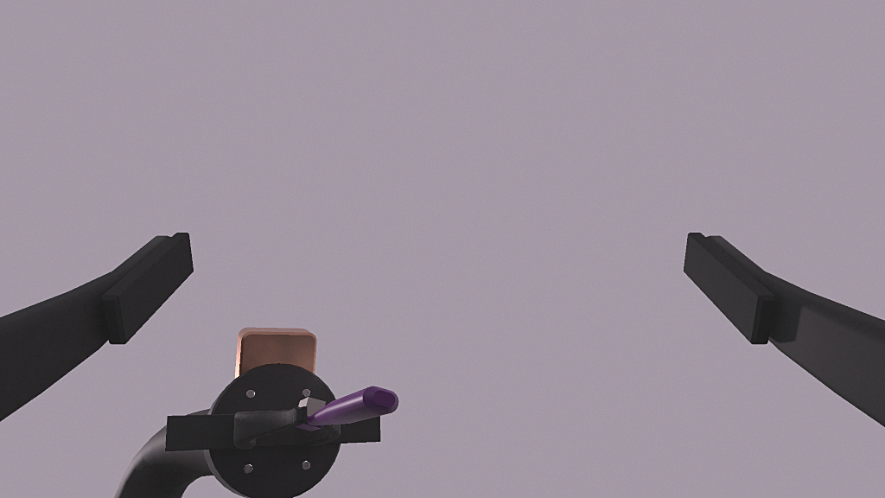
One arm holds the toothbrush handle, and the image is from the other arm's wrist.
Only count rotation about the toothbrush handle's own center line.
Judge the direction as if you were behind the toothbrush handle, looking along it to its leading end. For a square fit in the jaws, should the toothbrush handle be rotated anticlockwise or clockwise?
clockwise
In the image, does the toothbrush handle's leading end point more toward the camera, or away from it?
toward
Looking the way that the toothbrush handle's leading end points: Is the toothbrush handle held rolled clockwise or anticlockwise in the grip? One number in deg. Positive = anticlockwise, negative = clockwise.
16
